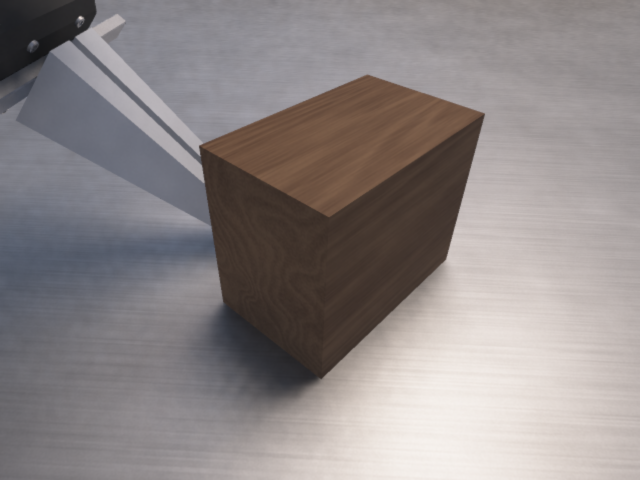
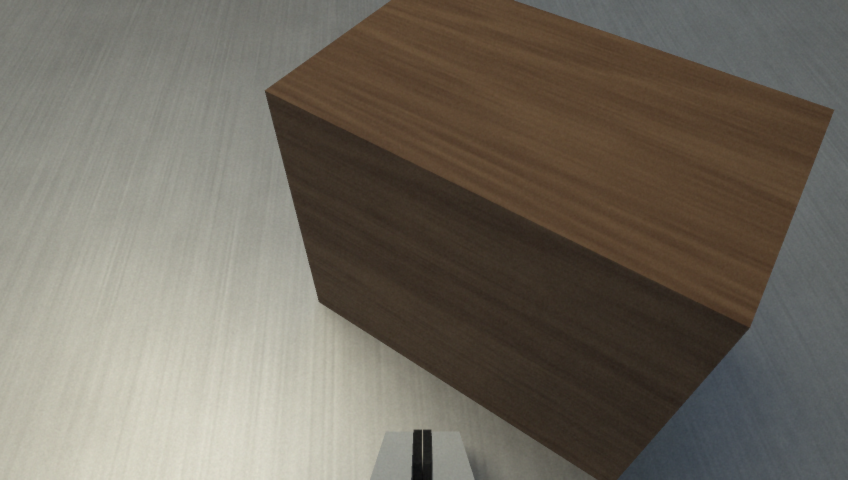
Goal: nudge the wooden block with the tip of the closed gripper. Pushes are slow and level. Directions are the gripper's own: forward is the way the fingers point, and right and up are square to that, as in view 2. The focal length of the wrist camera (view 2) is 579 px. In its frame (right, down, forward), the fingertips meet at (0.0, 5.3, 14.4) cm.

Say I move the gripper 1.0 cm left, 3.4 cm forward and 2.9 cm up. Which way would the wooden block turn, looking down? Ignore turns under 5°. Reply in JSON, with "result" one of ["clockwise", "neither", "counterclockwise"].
{"result": "clockwise"}
